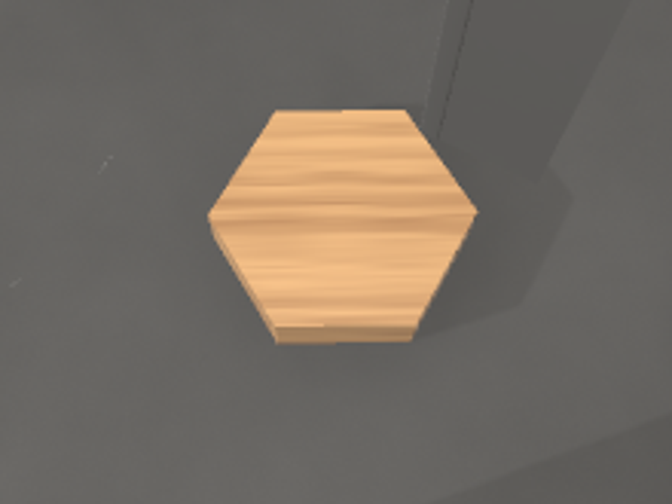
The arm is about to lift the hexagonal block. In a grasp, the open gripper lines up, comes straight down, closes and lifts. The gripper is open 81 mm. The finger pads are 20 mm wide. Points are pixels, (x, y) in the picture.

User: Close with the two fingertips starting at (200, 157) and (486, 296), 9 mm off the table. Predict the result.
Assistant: It's held firmly, and lifts cleanly.
